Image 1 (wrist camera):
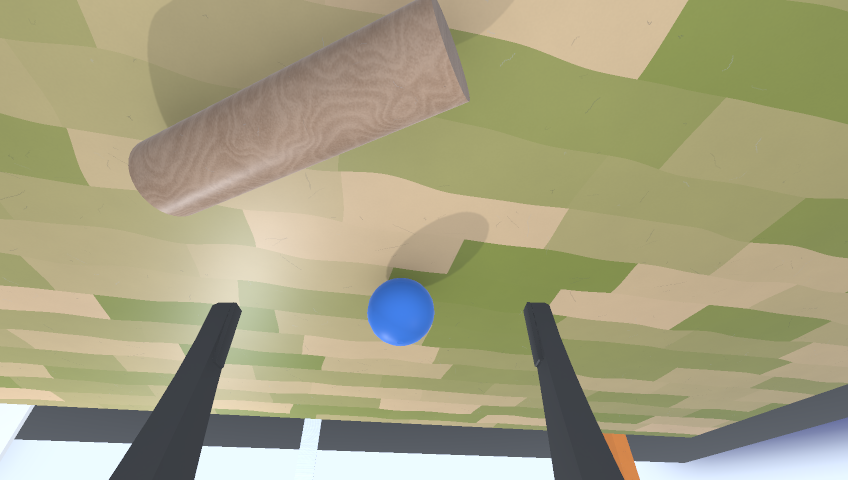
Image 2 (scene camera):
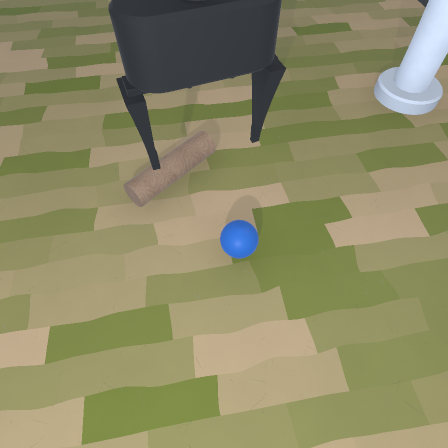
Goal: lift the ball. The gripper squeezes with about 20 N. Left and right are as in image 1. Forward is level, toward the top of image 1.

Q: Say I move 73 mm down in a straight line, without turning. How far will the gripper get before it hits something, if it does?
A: About 64 mm
